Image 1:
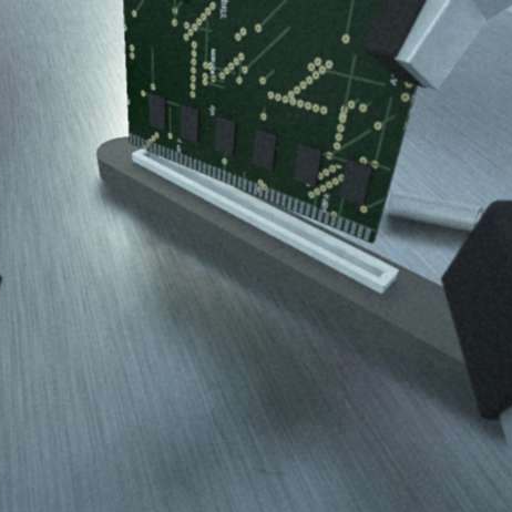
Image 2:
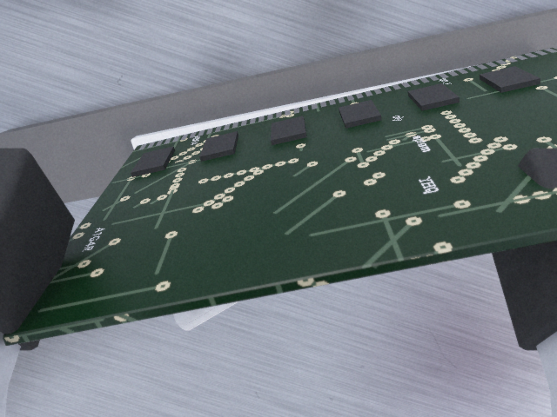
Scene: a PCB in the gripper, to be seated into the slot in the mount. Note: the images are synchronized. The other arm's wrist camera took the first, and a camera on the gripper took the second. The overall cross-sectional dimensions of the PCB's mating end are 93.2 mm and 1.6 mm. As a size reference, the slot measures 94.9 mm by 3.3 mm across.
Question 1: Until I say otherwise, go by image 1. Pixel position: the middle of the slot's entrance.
(248, 204)

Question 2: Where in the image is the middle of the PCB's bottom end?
(233, 185)

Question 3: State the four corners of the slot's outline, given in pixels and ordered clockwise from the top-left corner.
(144, 154), (150, 151), (382, 269), (377, 275)

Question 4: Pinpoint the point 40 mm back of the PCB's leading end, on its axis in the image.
(245, 46)

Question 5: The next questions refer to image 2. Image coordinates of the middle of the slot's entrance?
(326, 117)

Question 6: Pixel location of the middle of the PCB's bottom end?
(334, 102)

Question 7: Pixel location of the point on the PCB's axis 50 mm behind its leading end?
(375, 210)

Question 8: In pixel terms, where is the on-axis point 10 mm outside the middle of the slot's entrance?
(326, 126)

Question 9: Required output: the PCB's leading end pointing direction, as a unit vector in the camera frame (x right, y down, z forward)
[0.00, -0.48, 0.88]

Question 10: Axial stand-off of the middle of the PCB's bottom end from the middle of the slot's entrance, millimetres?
8.1 mm

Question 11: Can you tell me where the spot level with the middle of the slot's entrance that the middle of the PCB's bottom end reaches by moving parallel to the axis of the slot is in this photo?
(333, 96)

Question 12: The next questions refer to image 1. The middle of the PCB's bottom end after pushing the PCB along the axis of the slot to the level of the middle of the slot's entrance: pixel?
(232, 207)

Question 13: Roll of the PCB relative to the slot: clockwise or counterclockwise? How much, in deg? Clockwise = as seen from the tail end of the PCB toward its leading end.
Counterclockwise, 0.8 deg

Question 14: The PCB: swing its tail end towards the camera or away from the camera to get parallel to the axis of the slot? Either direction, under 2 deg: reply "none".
Towards

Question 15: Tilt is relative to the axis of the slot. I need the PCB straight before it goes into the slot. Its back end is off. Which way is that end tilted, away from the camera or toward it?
Away from the camera.

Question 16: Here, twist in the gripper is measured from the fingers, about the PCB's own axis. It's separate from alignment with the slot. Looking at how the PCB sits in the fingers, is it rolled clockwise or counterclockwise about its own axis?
Counterclockwise

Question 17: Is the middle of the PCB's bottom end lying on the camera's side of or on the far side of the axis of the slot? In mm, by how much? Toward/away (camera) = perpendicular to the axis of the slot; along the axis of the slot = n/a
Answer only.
Camera's side, 2.1 mm

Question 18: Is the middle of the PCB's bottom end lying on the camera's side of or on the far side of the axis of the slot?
Camera's side

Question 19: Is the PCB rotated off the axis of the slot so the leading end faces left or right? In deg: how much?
Left, 1.1 deg
